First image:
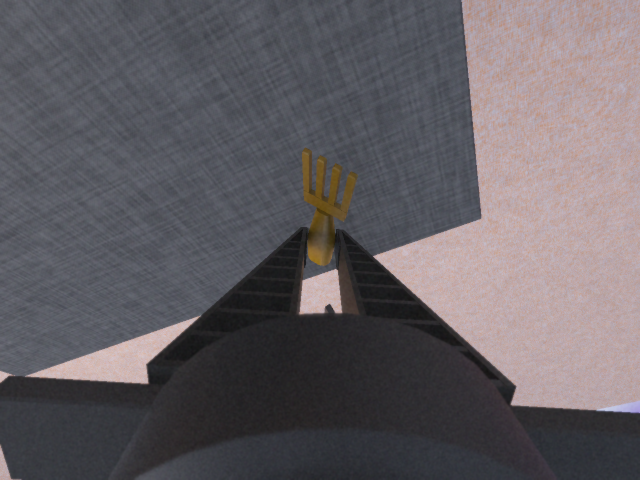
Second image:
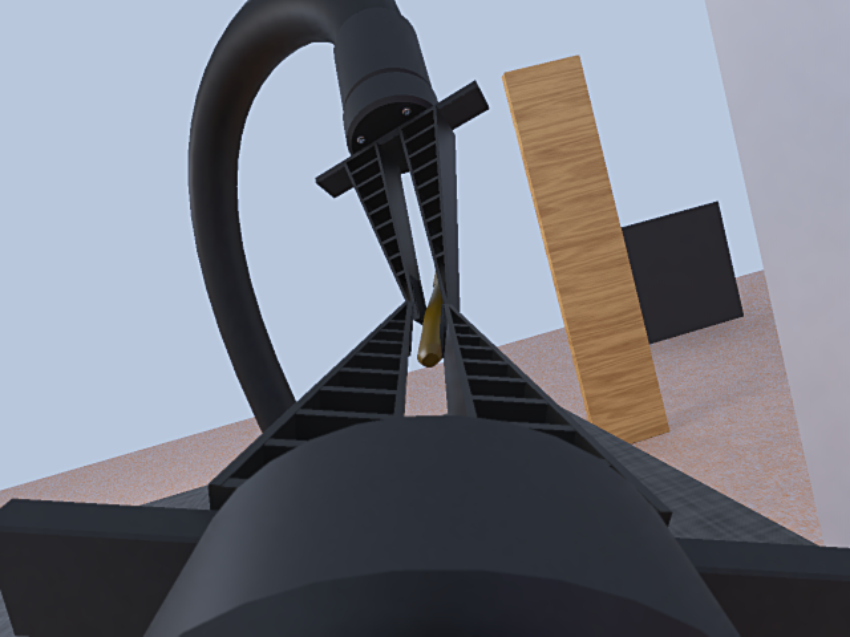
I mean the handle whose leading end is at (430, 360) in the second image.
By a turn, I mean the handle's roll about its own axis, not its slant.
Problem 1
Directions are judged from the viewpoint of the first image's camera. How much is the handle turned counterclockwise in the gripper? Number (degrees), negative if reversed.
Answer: -26

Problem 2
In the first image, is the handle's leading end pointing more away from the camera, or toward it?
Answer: away

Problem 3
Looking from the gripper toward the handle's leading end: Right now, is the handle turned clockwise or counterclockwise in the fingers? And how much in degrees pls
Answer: 26 deg clockwise
